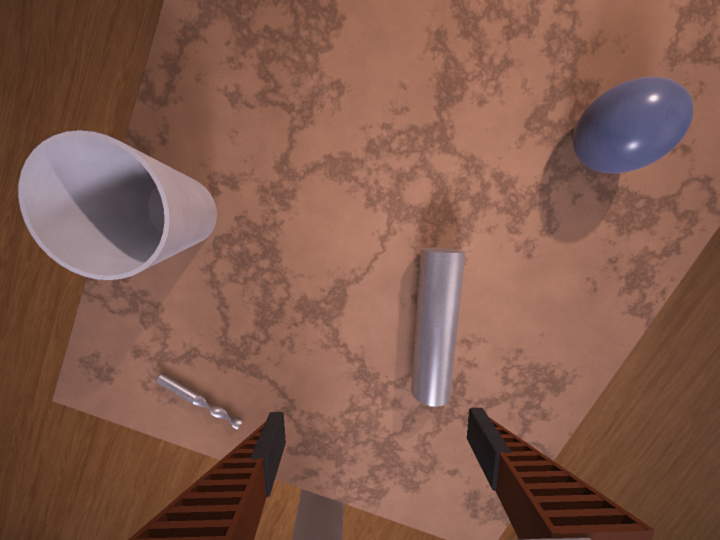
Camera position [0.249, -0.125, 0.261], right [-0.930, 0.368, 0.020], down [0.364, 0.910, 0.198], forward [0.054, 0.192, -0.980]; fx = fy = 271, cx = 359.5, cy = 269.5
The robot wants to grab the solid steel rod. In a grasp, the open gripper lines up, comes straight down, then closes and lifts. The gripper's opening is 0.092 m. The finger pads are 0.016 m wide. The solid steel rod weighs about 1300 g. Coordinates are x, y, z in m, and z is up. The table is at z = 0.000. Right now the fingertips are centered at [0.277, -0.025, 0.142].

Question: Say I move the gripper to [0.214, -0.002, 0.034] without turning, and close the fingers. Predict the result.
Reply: It slips out of the fingers as they lift.

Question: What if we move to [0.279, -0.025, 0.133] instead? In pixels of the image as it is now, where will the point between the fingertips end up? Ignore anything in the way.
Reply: [372, 413]

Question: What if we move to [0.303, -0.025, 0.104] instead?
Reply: [334, 394]
